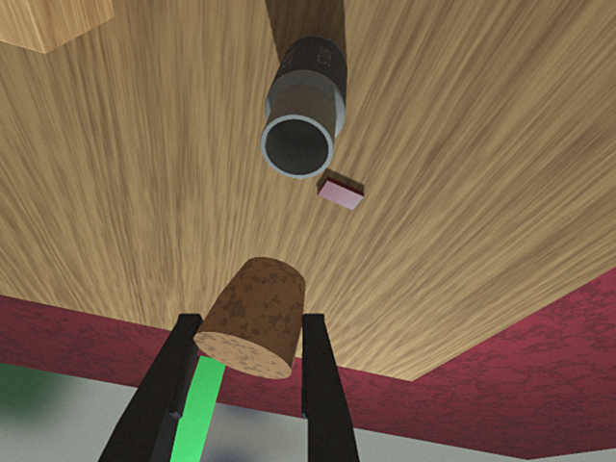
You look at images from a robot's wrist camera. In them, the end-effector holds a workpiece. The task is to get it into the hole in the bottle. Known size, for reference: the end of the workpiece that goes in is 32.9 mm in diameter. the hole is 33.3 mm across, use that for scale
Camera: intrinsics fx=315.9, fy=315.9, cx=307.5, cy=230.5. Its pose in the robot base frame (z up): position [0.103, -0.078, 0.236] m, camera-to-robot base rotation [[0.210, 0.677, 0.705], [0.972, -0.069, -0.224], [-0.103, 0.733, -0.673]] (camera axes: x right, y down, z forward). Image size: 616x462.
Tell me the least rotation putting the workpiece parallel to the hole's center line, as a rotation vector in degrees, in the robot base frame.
[-9, 1, 0]
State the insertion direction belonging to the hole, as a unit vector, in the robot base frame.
[0.00, 0.00, -1.00]
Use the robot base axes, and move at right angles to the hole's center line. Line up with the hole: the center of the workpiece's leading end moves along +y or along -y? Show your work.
Move right ≈ -2.6 mm, along [0.41, 0.91, 0.00]
Move to the far side ≈ -15.5 mm, along [0.91, -0.41, 0.00]
y: -2.6 × 0.91 + -15.5 × -0.41 = 4.0 mm
Answer: +y
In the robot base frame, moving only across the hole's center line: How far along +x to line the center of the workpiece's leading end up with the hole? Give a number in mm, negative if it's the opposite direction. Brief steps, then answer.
Move right ≈ -2.6 mm, along [0.41, 0.91, 0.00]
Move to the far side ≈ -15.5 mm, along [0.91, -0.41, 0.00]
x: -2.6 × 0.41 + -15.5 × 0.91 = -15.2 mm
Answer: -15.2
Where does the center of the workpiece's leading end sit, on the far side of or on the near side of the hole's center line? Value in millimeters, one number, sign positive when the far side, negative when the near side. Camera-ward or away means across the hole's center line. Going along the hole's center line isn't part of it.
15.5
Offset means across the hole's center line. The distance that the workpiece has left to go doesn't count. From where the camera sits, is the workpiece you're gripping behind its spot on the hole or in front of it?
Behind
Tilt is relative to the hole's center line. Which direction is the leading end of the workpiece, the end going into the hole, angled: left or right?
right
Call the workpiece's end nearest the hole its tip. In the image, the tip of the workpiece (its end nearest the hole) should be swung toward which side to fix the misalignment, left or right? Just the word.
left
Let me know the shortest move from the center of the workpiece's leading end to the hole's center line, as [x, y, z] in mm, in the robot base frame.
[-15.2, 3.9, 0.0]
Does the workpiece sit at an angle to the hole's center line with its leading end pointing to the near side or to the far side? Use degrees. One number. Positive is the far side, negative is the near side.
-3
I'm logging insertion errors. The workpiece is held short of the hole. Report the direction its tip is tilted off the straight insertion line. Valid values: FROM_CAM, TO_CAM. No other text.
TO_CAM
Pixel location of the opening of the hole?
[296, 149]
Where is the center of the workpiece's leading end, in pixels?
[274, 277]
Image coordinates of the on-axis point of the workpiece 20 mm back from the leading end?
[256, 322]
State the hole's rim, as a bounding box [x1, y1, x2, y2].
[264, 119, 328, 175]
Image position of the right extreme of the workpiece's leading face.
[305, 288]
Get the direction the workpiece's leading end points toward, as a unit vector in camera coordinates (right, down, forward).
[0.26, -0.72, 0.64]
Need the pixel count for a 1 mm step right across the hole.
2.0
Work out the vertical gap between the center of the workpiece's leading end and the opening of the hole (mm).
68.7 mm
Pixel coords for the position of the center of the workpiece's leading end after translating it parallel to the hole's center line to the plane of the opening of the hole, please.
[296, 173]
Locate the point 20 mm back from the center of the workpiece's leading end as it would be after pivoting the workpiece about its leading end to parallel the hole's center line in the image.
[264, 323]
